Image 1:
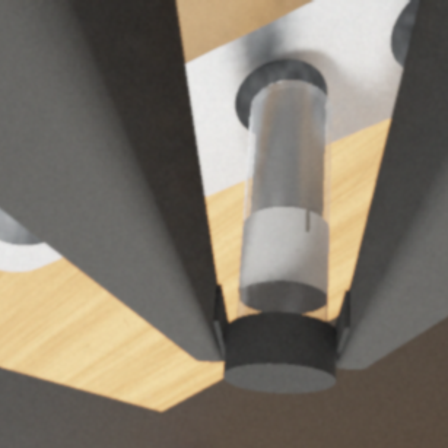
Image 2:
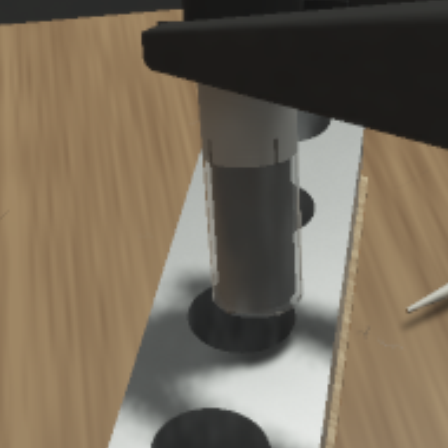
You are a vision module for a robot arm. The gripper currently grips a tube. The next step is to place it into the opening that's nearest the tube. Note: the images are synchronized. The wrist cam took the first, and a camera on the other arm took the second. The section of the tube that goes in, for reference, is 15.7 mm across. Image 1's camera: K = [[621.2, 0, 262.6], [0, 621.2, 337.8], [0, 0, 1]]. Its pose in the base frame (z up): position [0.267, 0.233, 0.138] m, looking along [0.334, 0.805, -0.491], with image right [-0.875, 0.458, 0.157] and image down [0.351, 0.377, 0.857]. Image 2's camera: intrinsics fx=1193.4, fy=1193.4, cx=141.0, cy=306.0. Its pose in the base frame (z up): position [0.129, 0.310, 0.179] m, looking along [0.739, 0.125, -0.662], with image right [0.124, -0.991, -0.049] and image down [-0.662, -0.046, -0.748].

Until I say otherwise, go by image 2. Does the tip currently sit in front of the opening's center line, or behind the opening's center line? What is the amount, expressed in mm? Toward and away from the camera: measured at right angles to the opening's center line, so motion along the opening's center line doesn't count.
3 mm in front
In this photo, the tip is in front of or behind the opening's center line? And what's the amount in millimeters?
3 mm in front
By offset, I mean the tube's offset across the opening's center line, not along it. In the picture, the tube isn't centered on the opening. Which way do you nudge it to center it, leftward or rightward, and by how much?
Leftward, 3 mm
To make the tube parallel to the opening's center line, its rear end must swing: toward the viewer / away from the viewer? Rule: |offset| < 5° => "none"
Toward
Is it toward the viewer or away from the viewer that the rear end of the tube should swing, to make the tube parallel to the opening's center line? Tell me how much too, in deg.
16° toward
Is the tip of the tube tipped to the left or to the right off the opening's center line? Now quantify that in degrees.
4° right
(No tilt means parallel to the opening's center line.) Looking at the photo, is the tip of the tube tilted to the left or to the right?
To the right.
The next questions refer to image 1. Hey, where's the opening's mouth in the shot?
[281, 101]
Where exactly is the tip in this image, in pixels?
[291, 105]
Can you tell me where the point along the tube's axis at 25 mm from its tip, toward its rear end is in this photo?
[286, 220]
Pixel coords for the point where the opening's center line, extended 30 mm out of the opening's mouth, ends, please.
[309, 212]
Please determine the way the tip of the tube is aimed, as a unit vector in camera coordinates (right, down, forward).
[0.05, -0.95, 0.32]
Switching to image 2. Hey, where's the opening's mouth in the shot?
[241, 315]
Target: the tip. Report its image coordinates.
[257, 299]
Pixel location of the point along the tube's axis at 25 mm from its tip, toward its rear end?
[250, 163]
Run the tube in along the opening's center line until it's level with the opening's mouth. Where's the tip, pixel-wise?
[257, 326]
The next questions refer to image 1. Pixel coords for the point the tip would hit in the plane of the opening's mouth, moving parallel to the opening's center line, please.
[286, 84]
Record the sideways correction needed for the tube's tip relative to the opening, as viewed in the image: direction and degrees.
Left, 14°
